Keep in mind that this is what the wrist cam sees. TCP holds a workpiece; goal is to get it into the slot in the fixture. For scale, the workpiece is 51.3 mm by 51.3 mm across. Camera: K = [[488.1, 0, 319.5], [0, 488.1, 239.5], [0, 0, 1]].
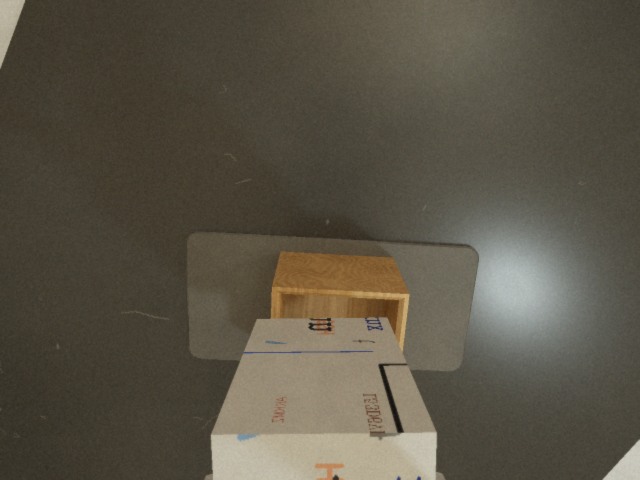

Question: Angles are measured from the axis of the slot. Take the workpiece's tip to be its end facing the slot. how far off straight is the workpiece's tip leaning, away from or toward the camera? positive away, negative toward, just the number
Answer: +8°
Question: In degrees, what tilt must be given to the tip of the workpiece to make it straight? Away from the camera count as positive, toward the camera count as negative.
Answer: -8°
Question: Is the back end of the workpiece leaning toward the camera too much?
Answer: Yes
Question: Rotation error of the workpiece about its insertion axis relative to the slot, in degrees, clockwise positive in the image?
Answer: -4
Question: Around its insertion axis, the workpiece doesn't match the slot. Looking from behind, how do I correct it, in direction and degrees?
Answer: Clockwise by 4°
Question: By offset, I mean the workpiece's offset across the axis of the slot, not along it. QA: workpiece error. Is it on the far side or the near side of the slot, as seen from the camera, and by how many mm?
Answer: Near side, 2.6 mm
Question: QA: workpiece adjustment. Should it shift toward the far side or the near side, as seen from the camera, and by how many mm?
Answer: Far side, 2.6 mm
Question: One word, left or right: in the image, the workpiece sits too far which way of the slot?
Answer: left
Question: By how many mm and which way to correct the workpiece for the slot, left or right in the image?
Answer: 6.2 mm right
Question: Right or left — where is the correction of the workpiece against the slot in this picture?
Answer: Right
